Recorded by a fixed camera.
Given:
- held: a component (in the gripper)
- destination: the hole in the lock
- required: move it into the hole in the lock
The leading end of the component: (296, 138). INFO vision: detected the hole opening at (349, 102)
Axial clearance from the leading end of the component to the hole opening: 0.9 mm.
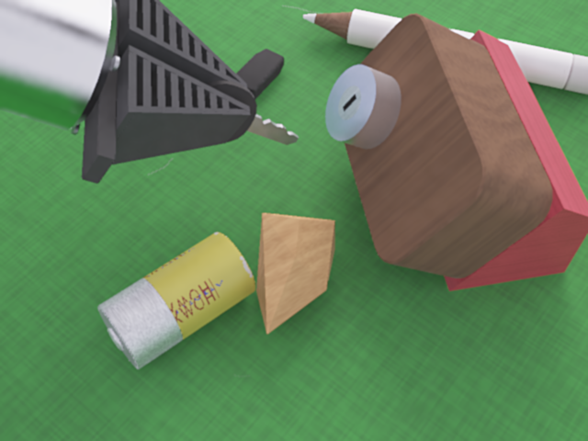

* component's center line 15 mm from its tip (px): (265, 127)
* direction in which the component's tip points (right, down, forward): [0.82, 0.24, 0.52]
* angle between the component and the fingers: 0°
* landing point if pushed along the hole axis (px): (298, 139)
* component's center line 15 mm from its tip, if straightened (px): (265, 129)

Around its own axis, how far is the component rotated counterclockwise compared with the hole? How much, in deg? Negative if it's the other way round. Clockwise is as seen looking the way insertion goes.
16

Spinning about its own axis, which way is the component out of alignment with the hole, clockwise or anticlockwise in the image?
It's out anticlockwise.

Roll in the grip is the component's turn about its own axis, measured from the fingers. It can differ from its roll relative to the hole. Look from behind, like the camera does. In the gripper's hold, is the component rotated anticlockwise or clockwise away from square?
It's rotated anticlockwise by 18 degrees.

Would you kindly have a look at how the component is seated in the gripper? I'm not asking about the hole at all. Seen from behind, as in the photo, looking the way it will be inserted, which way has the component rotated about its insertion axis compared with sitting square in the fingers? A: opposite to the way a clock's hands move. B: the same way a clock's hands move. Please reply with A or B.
A

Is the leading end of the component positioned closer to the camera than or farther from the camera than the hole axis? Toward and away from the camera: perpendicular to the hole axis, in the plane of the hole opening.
farther

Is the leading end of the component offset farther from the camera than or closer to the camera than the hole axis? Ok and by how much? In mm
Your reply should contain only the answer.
25.8 mm farther
